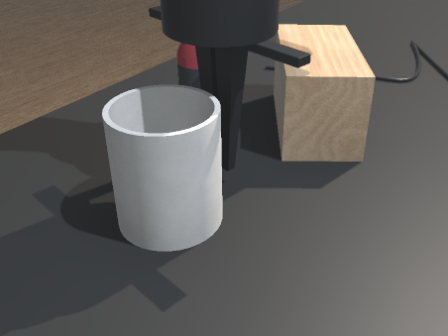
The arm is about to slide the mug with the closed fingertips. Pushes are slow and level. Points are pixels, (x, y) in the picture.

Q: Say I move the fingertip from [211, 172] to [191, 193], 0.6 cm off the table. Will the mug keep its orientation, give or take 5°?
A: No
